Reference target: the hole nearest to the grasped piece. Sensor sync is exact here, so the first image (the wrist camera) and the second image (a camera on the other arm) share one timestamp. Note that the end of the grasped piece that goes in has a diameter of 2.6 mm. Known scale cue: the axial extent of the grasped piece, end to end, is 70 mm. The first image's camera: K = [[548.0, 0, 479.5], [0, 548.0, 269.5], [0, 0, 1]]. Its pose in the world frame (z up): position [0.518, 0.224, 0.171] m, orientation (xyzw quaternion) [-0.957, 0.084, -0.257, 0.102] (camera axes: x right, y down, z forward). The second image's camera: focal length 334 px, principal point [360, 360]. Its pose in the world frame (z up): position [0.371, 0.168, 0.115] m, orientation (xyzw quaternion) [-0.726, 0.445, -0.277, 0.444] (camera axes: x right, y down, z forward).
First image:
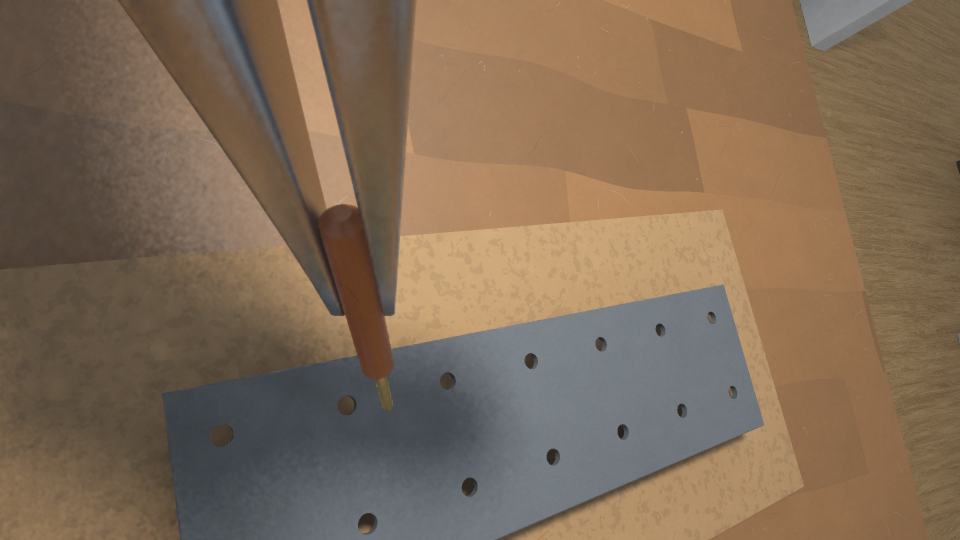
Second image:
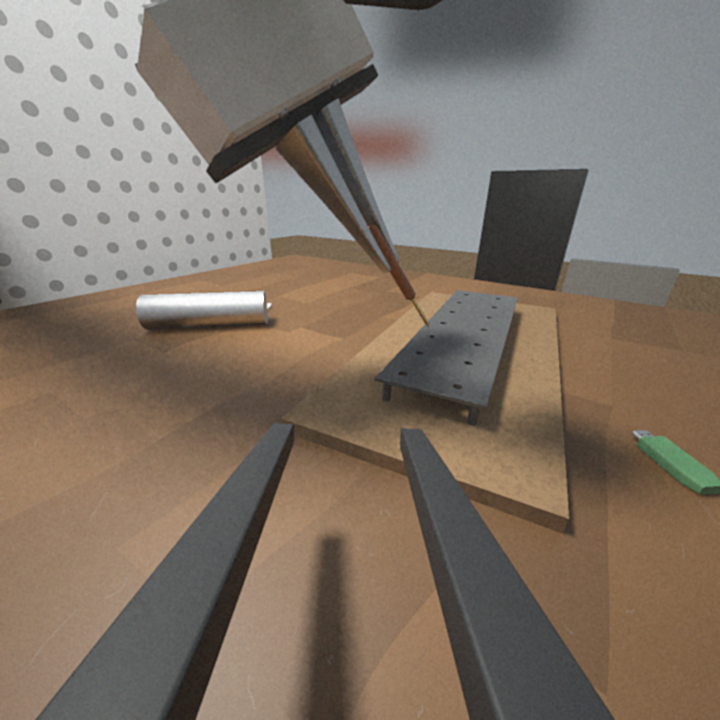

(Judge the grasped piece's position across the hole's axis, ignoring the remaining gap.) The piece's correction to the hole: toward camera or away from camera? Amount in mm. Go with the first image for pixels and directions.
Toward camera, 6 mm.
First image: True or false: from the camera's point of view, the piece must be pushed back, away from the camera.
False
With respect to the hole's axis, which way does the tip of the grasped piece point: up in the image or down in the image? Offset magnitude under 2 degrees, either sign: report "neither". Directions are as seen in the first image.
Down
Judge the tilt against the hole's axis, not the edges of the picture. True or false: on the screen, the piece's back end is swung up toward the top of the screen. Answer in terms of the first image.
True
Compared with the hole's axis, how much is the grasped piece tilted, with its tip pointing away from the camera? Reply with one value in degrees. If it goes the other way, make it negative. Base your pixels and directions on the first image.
24
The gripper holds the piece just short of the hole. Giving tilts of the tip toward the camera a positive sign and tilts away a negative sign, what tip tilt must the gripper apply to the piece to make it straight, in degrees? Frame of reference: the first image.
+24°
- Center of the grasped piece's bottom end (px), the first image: [389, 411]
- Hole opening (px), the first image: [346, 405]
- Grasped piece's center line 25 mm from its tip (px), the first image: [377, 362]
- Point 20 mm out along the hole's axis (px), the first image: [370, 402]
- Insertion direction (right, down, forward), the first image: [-0.48, 0.24, 0.85]
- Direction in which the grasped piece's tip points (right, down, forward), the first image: [-0.03, 0.61, 0.80]
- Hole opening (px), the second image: [419, 352]
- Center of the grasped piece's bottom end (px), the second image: [429, 327]
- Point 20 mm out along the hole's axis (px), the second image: [422, 322]
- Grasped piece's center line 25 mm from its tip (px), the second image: [410, 295]
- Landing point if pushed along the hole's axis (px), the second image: [427, 350]
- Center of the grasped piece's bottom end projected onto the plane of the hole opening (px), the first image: [369, 412]
